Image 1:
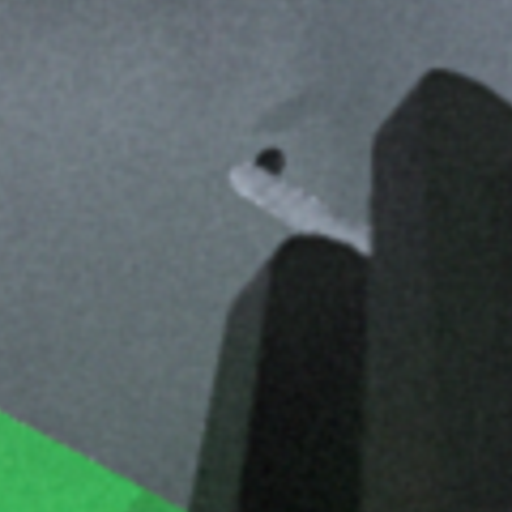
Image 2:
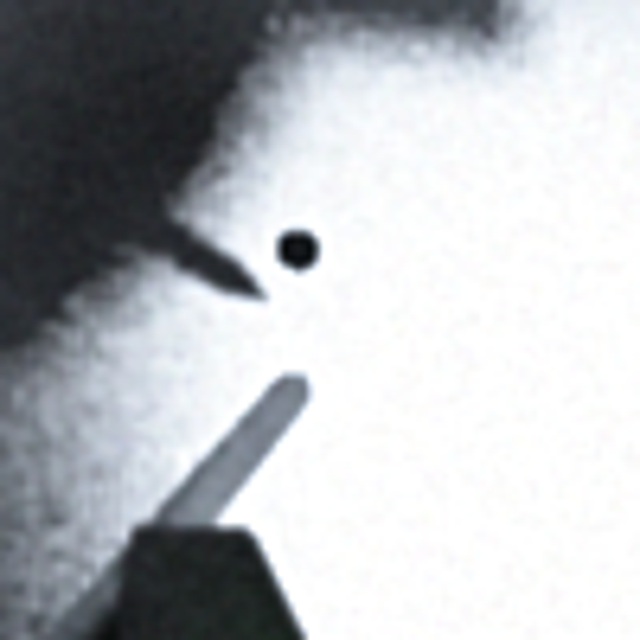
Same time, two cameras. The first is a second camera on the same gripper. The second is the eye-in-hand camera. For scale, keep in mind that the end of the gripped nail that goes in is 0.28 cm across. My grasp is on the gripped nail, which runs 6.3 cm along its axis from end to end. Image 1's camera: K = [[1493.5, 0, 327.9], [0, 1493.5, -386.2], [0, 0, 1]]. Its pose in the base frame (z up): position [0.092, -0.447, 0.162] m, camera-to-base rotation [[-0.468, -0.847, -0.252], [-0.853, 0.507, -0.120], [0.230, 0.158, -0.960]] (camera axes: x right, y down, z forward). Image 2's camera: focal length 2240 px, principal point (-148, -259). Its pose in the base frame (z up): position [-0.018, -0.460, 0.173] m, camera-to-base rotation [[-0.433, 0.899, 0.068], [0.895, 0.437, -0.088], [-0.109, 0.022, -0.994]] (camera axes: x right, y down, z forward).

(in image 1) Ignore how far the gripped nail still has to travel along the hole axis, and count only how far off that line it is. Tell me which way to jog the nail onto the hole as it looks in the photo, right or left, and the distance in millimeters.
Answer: Right, 3.8 millimeters

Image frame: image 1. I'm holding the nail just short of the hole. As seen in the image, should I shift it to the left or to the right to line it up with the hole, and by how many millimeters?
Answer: To the right, 3.8 mm

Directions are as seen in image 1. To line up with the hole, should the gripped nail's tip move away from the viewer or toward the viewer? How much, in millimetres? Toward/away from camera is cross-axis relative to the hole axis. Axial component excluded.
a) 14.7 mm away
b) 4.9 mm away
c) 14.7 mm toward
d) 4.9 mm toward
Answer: b

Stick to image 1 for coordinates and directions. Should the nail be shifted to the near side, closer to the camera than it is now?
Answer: No

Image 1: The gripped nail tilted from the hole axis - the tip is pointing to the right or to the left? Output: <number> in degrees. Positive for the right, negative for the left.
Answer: -15

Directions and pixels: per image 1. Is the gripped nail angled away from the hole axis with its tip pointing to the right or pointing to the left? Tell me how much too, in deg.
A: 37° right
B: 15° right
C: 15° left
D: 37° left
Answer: C

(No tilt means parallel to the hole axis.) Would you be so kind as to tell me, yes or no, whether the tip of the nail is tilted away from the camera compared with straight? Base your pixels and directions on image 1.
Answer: Yes
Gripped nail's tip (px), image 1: (231, 170)
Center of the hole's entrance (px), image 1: (270, 162)
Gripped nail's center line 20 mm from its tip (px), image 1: (308, 214)
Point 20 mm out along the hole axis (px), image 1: (313, 278)
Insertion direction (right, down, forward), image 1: [-0.23, -0.16, 0.96]
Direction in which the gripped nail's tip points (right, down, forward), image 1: [-0.38, 0.16, 0.91]
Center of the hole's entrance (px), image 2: (298, 250)
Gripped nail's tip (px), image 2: (308, 373)
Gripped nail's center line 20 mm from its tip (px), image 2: (212, 485)
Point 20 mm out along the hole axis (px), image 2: (329, 336)
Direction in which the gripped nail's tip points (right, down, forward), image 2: [0.45, -0.06, 0.89]
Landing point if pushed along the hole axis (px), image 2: (298, 342)
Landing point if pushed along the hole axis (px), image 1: (220, 135)
